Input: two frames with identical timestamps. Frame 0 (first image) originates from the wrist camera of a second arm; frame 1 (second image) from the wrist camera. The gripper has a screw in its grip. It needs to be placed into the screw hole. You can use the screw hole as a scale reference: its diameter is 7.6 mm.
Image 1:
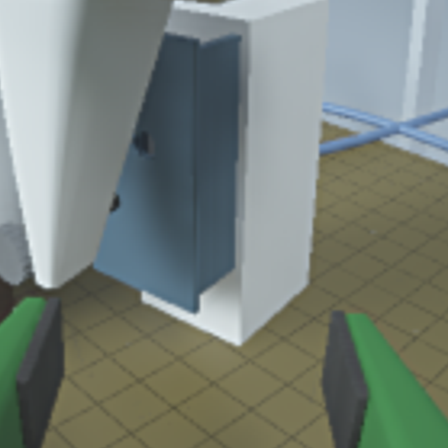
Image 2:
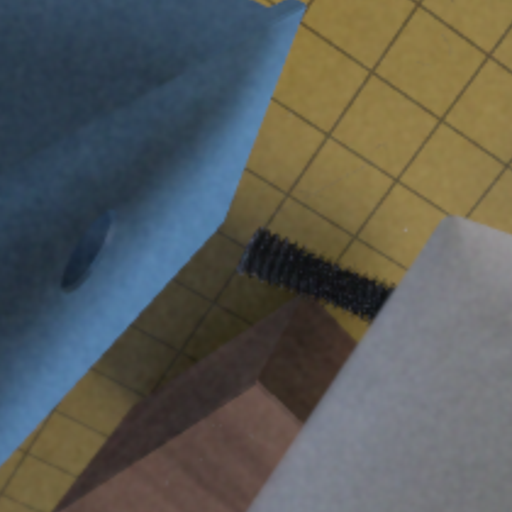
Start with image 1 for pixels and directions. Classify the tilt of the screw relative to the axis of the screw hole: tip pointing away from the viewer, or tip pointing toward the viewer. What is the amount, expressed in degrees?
0°

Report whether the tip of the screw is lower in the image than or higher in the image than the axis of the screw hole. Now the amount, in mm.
9.2 mm lower

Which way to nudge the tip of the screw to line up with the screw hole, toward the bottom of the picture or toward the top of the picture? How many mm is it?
9.2 mm up

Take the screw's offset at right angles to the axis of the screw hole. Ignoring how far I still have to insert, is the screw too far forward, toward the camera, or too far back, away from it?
It's too far back.
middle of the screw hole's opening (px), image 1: (143, 145)
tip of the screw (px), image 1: (113, 199)
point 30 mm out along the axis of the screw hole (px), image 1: (61, 185)
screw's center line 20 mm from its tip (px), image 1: (57, 228)
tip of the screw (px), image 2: (249, 249)
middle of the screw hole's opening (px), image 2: (90, 251)
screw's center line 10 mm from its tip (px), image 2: (332, 283)
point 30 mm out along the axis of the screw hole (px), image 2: (389, 370)
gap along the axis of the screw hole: 11.2 mm
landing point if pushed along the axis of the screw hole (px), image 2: (151, 208)
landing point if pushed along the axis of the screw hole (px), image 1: (140, 184)

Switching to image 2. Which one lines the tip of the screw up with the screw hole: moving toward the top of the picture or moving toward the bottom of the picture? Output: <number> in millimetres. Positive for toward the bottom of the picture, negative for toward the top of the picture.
6.0

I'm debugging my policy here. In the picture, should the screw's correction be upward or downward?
Downward
